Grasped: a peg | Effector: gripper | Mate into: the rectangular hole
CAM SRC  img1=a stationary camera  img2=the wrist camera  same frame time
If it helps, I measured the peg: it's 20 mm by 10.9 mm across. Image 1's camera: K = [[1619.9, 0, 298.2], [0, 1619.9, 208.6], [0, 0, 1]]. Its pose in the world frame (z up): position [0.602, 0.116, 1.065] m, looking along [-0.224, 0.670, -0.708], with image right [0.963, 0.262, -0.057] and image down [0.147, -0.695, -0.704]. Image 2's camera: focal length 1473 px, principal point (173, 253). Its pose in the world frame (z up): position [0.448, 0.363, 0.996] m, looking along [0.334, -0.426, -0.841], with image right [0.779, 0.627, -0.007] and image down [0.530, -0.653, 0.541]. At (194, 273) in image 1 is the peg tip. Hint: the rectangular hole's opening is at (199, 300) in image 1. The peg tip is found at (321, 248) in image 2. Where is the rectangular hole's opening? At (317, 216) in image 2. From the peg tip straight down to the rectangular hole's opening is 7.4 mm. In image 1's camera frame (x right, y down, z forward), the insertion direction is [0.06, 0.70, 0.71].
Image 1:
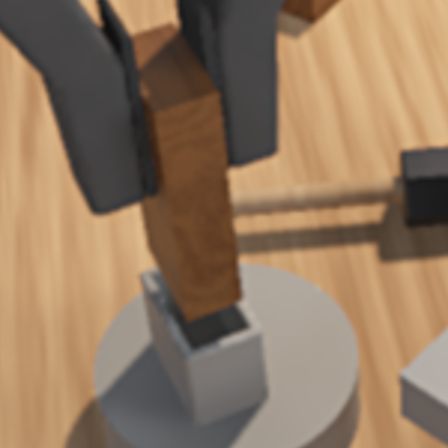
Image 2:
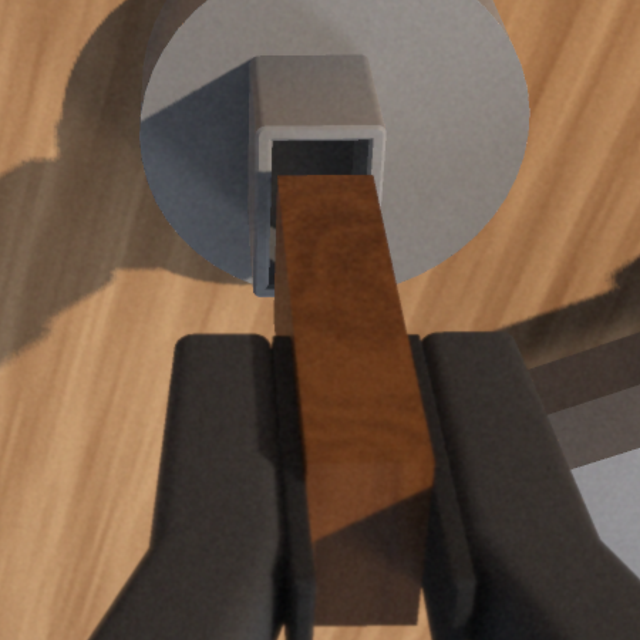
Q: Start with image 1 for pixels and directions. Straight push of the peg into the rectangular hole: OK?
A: Yes. It's lined up and straight, so slide it straight in.
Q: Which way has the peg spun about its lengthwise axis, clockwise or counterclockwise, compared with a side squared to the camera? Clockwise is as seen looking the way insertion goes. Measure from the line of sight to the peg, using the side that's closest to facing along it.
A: Counterclockwise
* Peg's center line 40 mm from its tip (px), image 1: (170, 110)
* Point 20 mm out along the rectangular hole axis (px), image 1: (187, 225)
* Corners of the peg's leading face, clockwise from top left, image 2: (277, 175), (373, 174), (363, 317), (273, 318)
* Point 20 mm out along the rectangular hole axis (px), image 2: (331, 310)
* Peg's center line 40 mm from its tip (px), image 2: (354, 477)
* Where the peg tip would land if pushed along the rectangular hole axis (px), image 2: (317, 216)
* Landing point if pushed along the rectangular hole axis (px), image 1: (198, 300)
